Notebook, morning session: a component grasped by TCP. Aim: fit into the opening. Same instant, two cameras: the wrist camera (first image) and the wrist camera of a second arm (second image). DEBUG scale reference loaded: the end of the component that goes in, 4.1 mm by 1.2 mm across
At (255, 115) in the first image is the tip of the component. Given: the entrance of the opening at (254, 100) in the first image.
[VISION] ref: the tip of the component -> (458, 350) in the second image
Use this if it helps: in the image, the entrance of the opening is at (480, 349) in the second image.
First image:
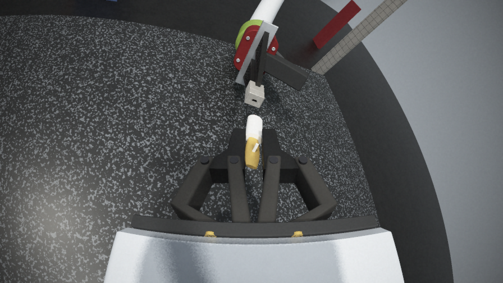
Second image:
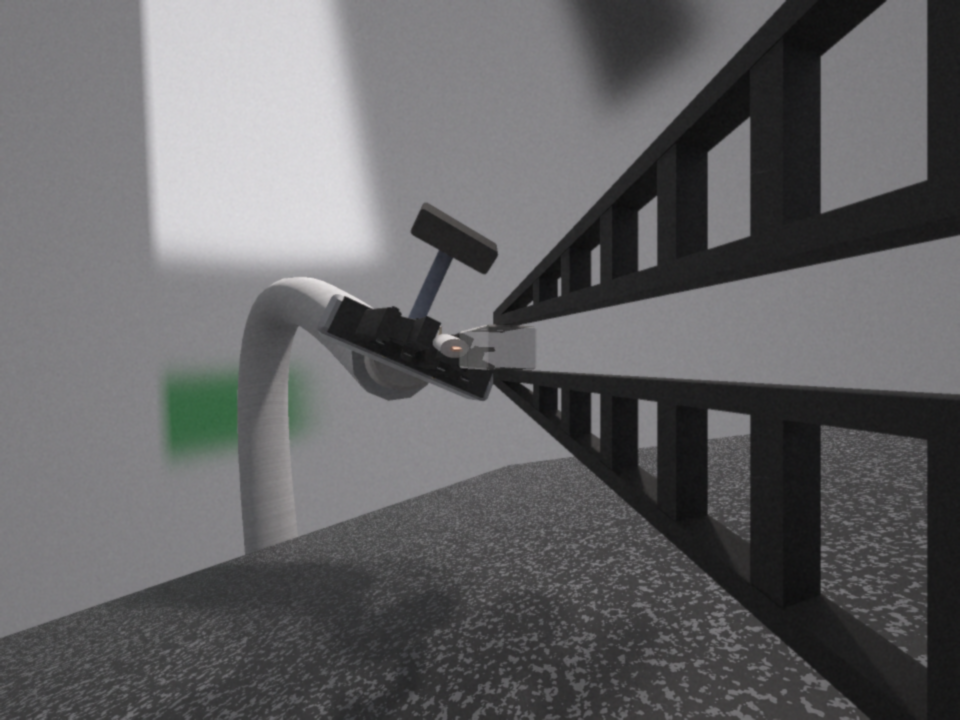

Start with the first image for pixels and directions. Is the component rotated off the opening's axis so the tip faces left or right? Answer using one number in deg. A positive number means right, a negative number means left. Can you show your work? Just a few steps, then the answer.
Tip at (255, 115)
50 mm back along its center line: (252, 154)
If it were straight, that would be at (254, 165)
The difference has a component of 2.7 px left
At about 1.78 px/mm, that's 2.7 / 1.78 = 1.5 mm
Its tail end leans asin(1.5 / 50) = 2° that way, so its tip points right
Answer: 2
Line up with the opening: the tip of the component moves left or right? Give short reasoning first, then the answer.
Tip at (255, 115), opening at (254, 100)
Gap along the axis ≈ 22.9 mm
Pushed straight in, it lands at (255, 100)
Its miss has a component of 1.1 px right
Scale that way ≈ 1.2 px/mm
Offset = 1.1 / 1.2 = 0.9 mm
Answer: Left
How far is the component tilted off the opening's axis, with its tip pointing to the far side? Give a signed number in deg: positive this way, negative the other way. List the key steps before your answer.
If it were straight, the component would be seen about 34° from end-on
It's seen about 25° from end-on
Its tail end leans 34 - 25 = 9° to the near side, so its tip points to the far side
Answer: 9
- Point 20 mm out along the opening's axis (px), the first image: (254, 113)
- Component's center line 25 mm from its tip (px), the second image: (447, 344)
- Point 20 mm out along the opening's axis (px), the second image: (462, 351)
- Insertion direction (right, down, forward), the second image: [0.33, 0.00, -0.94]
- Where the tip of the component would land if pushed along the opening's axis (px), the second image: (478, 348)
